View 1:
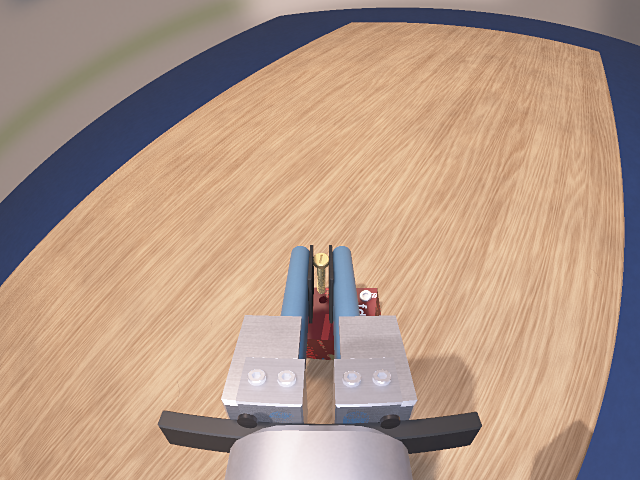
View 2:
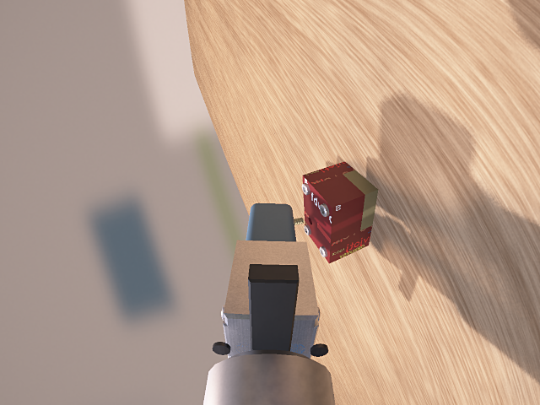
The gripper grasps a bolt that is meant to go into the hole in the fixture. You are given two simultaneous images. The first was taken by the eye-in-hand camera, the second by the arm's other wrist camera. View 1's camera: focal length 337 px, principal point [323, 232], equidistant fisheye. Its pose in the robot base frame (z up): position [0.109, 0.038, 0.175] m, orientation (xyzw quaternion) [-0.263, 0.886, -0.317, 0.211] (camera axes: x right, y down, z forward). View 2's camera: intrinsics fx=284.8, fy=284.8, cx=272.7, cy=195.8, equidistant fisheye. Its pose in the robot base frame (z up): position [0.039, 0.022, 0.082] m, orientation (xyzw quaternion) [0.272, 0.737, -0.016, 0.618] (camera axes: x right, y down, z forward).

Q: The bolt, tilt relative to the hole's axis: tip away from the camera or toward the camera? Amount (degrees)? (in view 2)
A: Can't tell exactly from this view: probably between 18° toward and 14° away. A closer look or another angle would help.
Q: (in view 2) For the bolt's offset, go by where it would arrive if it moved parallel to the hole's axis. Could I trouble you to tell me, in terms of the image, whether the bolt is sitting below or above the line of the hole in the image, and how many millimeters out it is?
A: Above, 2.0 mm
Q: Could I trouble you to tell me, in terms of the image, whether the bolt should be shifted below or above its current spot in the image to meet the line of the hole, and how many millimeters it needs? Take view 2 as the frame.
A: Below, 2.0 mm
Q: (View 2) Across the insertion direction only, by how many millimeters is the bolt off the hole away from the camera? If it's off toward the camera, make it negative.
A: +2.8 mm
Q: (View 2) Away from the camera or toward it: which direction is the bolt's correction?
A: Toward the camera.
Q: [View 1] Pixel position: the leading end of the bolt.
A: [321, 290]
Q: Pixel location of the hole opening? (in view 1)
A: [323, 299]
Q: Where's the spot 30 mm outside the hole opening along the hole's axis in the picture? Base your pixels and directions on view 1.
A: [309, 265]
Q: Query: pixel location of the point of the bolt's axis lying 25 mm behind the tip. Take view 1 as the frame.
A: [321, 262]
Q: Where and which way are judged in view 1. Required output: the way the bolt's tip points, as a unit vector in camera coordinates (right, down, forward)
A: [0.00, 0.67, 0.74]
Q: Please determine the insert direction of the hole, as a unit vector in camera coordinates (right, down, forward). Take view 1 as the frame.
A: [0.21, 0.67, 0.71]
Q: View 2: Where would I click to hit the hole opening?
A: [310, 221]
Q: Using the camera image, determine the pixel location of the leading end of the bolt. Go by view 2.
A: [302, 220]
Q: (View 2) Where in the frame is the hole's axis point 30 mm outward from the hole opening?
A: [262, 239]
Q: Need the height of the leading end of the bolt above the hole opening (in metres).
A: 0.0035 m
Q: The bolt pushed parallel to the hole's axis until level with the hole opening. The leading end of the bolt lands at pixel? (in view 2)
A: [307, 218]
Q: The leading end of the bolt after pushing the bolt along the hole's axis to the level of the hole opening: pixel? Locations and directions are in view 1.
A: [322, 294]
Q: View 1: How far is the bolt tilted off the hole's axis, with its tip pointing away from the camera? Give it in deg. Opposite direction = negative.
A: 5
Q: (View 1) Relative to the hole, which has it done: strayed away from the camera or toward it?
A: away
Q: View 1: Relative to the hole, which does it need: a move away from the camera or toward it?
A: toward
